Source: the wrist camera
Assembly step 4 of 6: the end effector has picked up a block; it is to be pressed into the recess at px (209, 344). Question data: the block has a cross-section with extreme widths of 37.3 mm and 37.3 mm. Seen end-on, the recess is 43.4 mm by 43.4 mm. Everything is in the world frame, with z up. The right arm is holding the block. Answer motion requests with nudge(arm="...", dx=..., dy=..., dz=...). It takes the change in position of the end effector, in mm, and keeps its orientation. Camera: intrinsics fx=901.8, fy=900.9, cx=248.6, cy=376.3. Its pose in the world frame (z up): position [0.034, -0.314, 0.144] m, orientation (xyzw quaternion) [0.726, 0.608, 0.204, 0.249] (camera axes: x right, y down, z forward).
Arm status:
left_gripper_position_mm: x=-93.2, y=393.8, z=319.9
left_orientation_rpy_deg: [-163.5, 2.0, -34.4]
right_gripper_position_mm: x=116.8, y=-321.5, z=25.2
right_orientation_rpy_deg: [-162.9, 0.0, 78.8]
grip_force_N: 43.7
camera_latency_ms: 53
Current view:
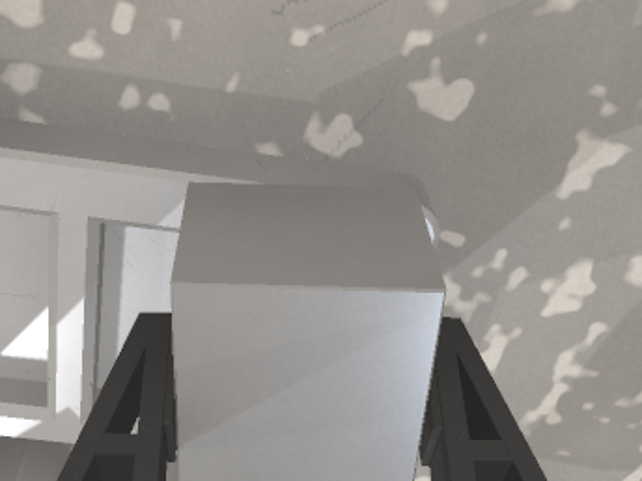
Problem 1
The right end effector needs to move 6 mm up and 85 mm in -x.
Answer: nudge(arm="right", dx=-85.0, dy=0.0, dz=6.0)
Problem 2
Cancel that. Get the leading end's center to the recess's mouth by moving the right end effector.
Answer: nudge(arm="right", dx=11.8, dy=-18.2, dz=-1.7)
